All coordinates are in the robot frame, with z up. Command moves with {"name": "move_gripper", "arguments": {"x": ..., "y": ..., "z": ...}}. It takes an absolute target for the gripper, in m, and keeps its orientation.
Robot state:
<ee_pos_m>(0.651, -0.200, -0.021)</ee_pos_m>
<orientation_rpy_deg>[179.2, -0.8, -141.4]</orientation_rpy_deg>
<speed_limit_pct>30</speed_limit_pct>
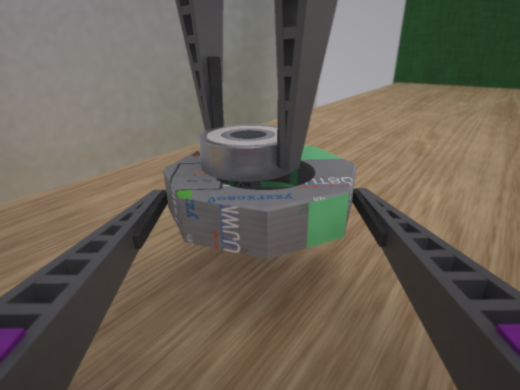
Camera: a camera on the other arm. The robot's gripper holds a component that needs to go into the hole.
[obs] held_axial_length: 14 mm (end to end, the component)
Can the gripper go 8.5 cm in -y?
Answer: {"name": "move_gripper", "arguments": {"x": 0.651, "y": -0.285, "z": -0.021}}
